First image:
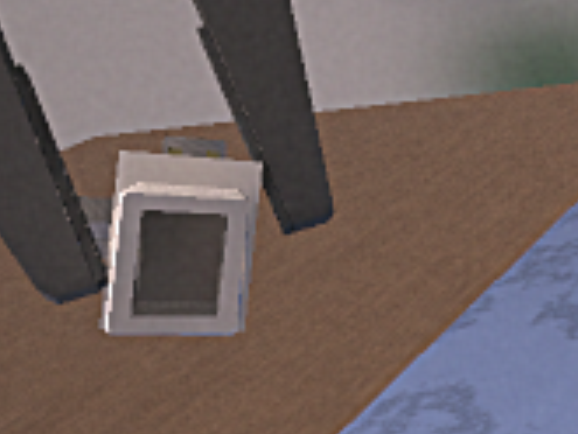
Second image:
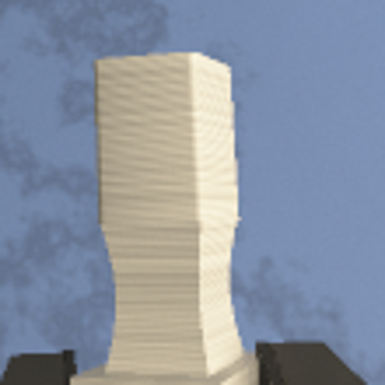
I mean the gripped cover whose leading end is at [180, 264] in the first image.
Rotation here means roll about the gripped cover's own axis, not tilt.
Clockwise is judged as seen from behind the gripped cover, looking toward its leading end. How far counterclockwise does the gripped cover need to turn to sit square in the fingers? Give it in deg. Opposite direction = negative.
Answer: -24
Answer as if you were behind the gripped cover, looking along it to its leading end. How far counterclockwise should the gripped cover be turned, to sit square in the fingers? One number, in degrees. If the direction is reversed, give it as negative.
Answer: -24
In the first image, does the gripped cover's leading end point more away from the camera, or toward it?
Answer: toward
